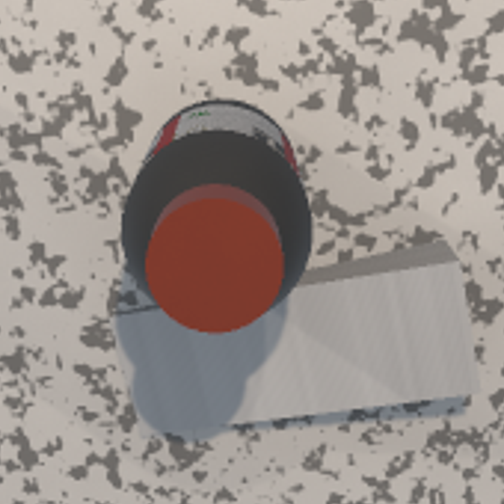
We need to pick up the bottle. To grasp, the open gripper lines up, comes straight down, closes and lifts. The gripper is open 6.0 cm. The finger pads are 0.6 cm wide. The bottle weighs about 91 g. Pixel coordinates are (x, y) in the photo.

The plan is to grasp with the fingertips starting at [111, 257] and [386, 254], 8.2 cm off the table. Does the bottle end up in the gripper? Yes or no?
Yes
